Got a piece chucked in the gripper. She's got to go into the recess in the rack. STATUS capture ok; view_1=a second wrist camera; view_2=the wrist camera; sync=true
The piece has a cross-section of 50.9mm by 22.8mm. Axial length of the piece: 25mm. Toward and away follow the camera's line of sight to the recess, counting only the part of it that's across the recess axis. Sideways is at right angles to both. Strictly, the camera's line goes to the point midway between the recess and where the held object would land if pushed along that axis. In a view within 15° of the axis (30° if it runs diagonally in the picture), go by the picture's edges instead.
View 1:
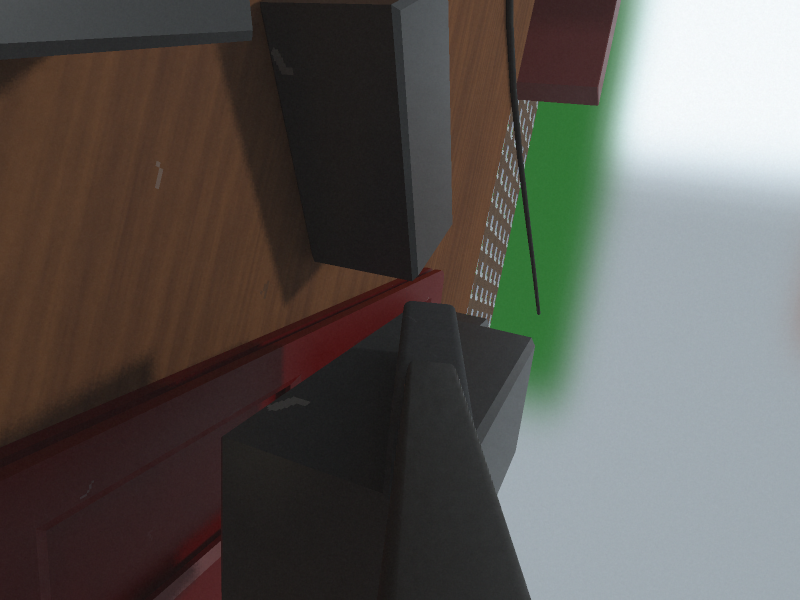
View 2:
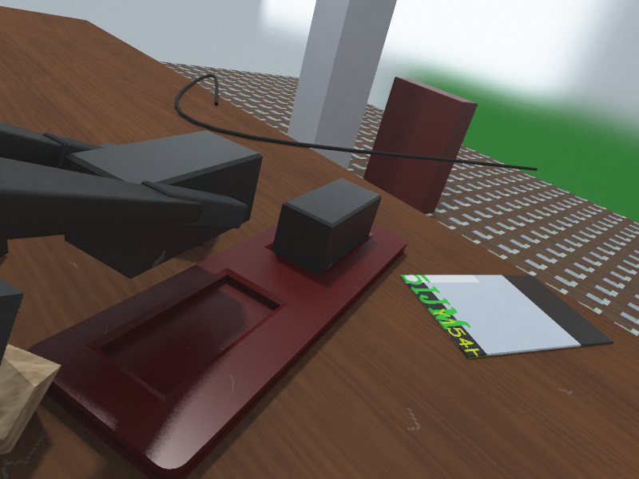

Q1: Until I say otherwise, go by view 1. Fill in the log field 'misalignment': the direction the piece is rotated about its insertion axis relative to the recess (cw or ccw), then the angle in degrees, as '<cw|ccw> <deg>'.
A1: ccw 3
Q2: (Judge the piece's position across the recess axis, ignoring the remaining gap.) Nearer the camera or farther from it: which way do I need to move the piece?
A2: Farther from it.
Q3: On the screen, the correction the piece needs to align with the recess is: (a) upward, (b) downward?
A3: (b) downward
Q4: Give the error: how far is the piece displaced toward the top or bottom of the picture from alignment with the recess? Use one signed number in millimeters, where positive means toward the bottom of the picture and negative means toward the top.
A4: -17.9 mm
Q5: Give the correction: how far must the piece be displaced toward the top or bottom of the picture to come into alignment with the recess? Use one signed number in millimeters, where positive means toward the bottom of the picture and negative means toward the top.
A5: +17.9 mm
